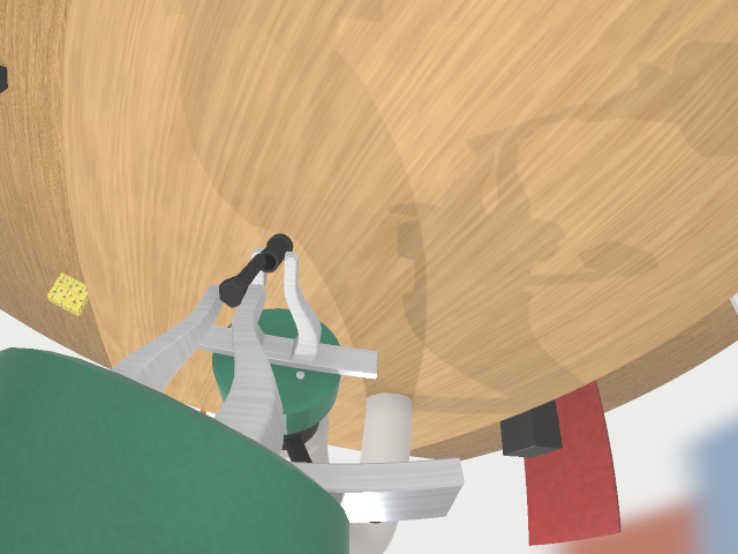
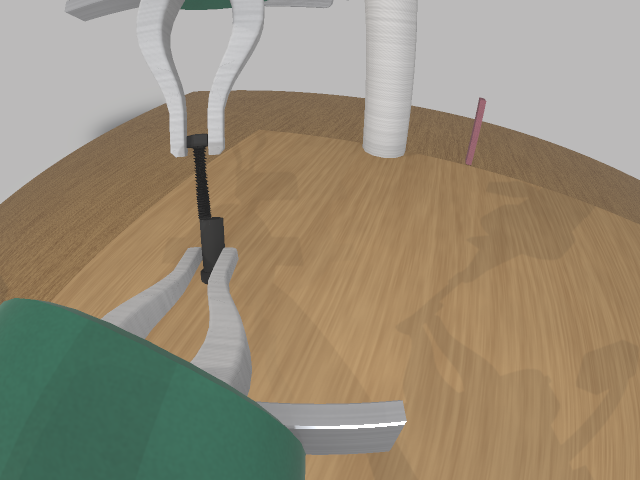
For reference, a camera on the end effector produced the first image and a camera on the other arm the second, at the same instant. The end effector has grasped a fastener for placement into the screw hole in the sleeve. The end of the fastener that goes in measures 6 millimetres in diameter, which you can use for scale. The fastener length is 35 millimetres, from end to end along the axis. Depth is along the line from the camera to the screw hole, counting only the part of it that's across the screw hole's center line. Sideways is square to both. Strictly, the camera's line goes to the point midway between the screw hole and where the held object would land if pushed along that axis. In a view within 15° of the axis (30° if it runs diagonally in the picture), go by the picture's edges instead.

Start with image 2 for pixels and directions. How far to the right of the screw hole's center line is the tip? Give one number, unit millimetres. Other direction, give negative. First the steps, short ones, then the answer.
Tip at [205, 217], screw hole at [211, 218]
Gap along the axis ≈ 0.4 mm
Pushed straight in, it lands at [205, 218]
Its miss has a component of 6.3 px to the left
Scale that way ≈ 2.35 px/mm
Offset = 6.3 / 2.35 = 2.7 mm
Answer: -2.7
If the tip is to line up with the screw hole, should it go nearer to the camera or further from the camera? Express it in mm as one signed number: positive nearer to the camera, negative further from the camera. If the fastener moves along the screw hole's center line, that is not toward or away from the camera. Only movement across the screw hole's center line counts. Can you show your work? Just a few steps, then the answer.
Image 2: tip at [205, 217], screw hole at [211, 218]
Image 1: tip at [260, 259], screw hole at [267, 262]
Let g be the gap along the axis, d the offset away from image 2's camera, and s the offset to the right in image 2
s ≈ -2.7 mm
In image 2 it looks 0.6 mm out along the axis: 0.99 g + 0.11 d = 0.6
In image 1 it looks -3.1 mm across the axis (right is positive): -0.81 d + 0.58 s = -3.1
Solving: g = 0.4 mm, d = 1.9 mm
Answer: 1.9
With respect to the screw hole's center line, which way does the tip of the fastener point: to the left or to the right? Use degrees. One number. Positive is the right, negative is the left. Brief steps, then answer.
Tip at [205, 217]
30 mm back along its center line: [199, 145]
If it were straight, that would be at [203, 146]
The difference has a component of 4.0 px to the left
At about 2.38 px/mm, that's 4.0 / 2.38 = 1.7 mm
Its rear end leans asin(1.7 / 30) = 3° that way, so its tip points to the right
Answer: 3
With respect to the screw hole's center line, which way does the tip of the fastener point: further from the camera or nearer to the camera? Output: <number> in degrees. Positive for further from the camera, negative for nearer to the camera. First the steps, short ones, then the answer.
If it were straight, the fastener would be seen about 84° from end-on
It's seen about 81° from end-on
Its rear end leans 84 - 81 = 3° nearer to the camera, so its tip points further from the camera
Answer: 3
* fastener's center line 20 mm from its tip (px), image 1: [244, 278]
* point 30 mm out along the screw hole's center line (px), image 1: [246, 288]
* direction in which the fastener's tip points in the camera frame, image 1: [0.02, -0.40, 0.92]
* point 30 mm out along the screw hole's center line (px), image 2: [209, 146]
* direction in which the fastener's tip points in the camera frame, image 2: [0.03, 0.96, 0.26]
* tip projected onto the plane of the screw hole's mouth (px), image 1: [260, 259]
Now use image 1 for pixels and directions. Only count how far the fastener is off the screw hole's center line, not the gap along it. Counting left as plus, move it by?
-3.0 mm
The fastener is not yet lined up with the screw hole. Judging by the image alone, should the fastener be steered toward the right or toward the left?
Toward the right
